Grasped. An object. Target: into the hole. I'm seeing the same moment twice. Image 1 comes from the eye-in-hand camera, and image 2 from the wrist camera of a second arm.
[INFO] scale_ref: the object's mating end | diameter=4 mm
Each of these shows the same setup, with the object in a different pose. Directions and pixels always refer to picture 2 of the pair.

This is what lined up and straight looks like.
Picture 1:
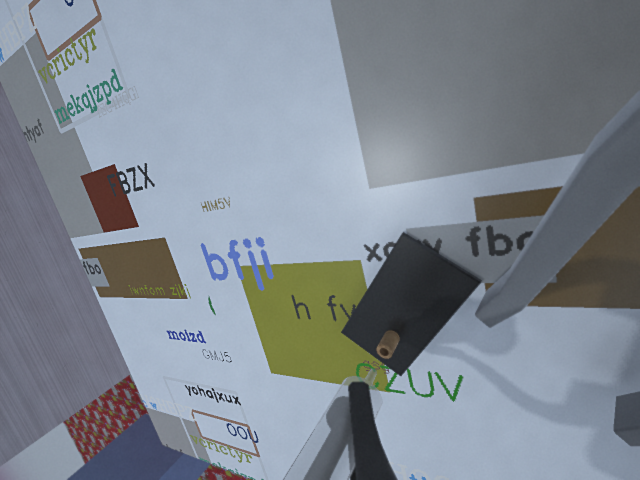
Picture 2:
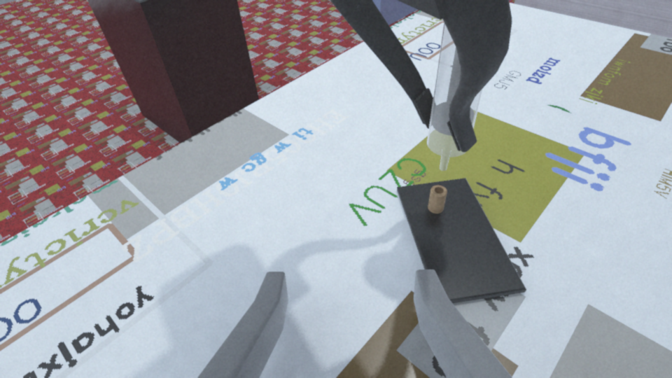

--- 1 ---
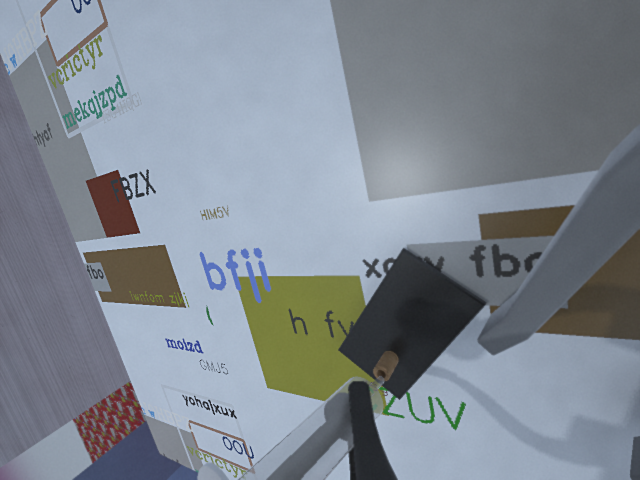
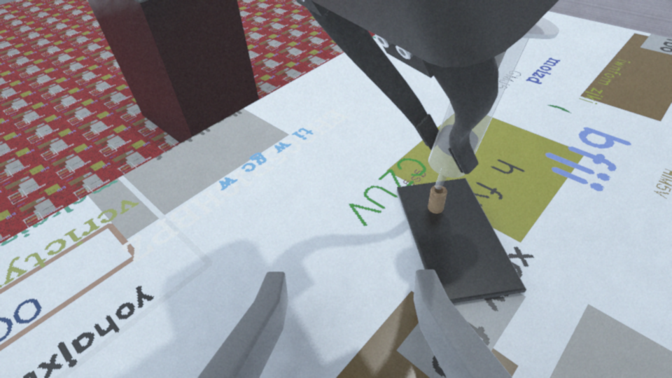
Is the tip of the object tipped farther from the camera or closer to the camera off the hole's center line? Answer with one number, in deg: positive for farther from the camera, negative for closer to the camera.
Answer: -3
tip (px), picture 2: [438, 187]
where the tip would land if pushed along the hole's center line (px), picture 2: [437, 191]
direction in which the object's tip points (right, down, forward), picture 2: [-0.12, 0.71, 0.70]

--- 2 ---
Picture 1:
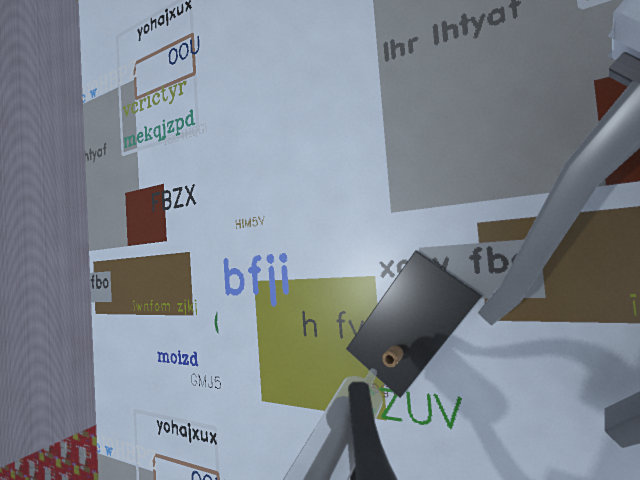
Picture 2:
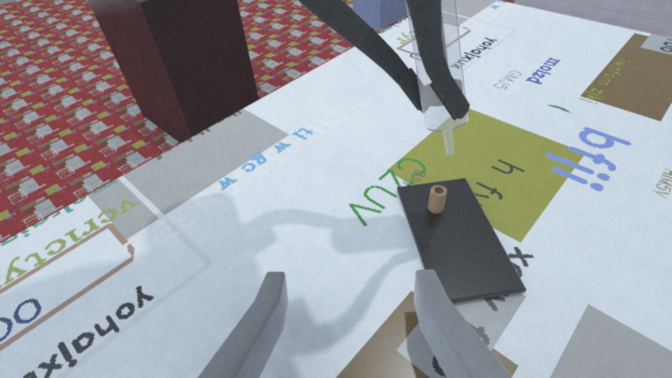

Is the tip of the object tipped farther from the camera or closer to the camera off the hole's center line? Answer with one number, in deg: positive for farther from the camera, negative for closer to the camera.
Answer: -13
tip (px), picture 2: [450, 153]
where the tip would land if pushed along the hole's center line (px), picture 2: [442, 192]
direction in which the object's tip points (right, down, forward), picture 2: [0.25, 0.86, 0.45]
